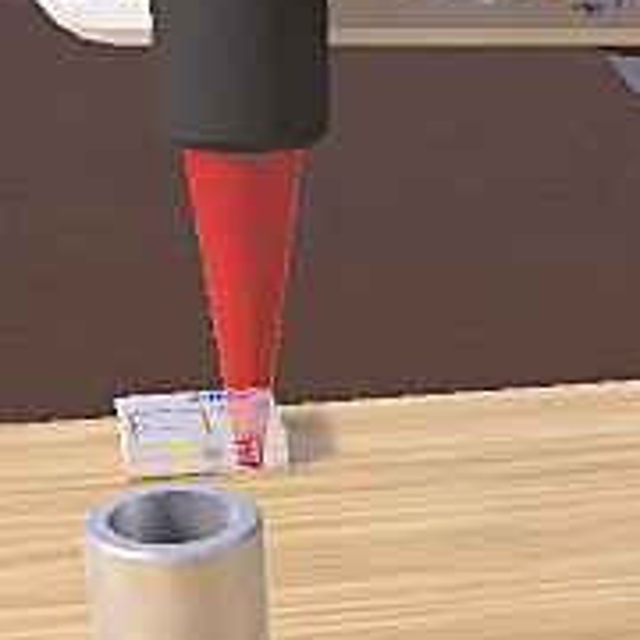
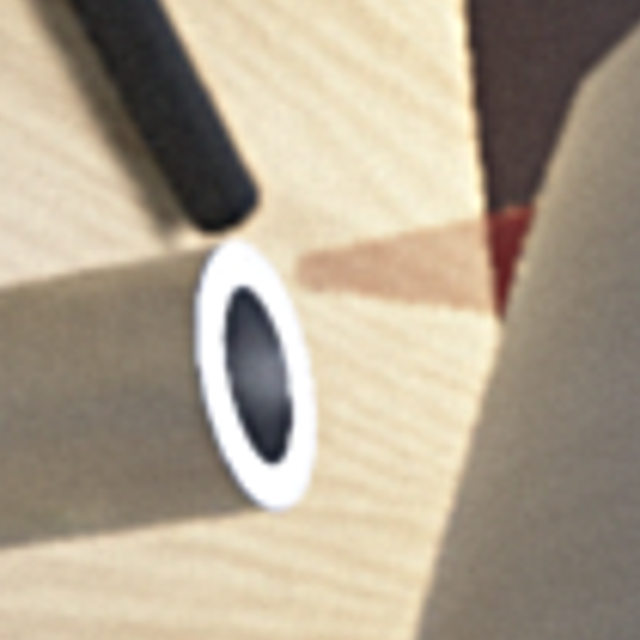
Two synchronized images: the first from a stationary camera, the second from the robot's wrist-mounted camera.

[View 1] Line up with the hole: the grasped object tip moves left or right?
Left

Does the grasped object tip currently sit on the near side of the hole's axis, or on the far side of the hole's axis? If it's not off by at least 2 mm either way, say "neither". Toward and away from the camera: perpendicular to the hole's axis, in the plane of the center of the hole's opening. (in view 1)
Near side

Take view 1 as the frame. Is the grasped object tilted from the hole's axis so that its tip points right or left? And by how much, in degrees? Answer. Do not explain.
2.0 degrees left

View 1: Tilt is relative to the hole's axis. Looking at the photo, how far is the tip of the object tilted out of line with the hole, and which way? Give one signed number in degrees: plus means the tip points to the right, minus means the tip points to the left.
-2.0°

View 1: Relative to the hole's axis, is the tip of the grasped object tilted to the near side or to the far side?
Near side

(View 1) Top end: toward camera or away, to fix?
toward
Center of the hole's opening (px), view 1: (172, 517)
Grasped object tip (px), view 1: (250, 464)
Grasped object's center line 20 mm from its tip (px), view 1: (245, 251)
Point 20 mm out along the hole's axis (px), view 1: (157, 319)
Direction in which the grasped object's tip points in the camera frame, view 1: [-0.02, 0.94, 0.35]
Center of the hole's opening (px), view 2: (259, 375)
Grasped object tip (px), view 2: (301, 271)
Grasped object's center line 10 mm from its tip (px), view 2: (452, 266)
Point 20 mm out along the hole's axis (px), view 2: (550, 323)
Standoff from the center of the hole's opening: 6.7 mm
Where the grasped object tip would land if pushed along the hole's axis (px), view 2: (204, 289)
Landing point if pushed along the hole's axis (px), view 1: (253, 528)

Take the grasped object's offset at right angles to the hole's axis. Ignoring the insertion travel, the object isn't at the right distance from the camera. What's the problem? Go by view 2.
It's too close to the camera.

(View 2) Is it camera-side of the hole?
Yes.
